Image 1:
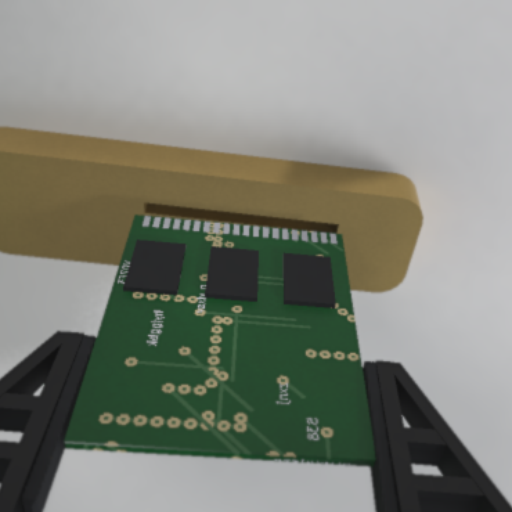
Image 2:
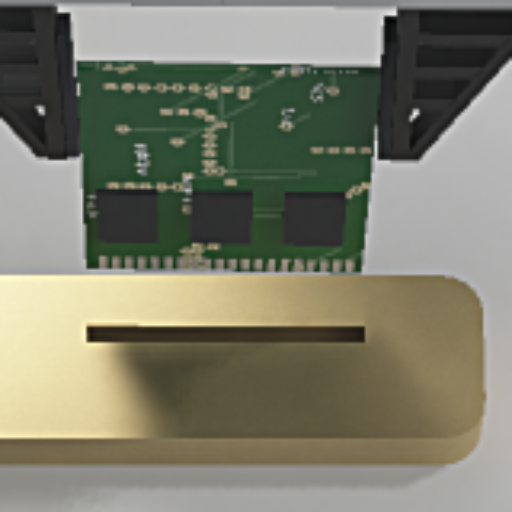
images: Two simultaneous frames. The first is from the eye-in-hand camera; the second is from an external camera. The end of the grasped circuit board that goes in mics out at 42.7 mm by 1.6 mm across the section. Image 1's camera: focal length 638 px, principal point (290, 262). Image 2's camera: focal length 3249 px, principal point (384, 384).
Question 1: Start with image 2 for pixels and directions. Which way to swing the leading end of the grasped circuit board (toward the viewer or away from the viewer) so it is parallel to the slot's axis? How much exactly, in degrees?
Away, 3 degrees
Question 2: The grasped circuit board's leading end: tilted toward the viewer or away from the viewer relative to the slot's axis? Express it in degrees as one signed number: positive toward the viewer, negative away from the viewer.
3
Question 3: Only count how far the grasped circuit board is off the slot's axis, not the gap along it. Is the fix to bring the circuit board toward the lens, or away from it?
Toward the lens, 6.0 mm.
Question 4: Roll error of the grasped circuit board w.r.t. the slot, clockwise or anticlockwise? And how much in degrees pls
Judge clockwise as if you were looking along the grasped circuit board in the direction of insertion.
0 degrees
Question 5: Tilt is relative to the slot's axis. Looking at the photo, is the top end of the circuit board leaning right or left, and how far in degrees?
Right, 2°
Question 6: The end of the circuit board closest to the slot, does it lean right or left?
It leans left.
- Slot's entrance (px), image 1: (242, 218)
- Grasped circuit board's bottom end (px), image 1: (239, 227)
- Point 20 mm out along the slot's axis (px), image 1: (235, 276)
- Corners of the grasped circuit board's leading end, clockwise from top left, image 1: (136, 214), (340, 233), (339, 239), (136, 220)
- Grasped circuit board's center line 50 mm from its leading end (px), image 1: (225, 421)
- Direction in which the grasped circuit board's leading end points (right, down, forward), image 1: [-0.02, -0.61, 0.79]
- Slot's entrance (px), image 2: (225, 333)
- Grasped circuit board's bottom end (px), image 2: (224, 267)
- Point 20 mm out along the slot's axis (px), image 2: (223, 275)
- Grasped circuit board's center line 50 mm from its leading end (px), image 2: (229, 89)
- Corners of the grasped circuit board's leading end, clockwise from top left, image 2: (87, 260), (359, 265), (359, 273), (87, 269)
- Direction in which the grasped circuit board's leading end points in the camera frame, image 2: [-0.06, 0.47, 0.88]
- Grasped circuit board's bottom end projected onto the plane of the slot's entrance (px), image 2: (225, 300)
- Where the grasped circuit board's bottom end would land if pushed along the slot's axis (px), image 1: (243, 196)
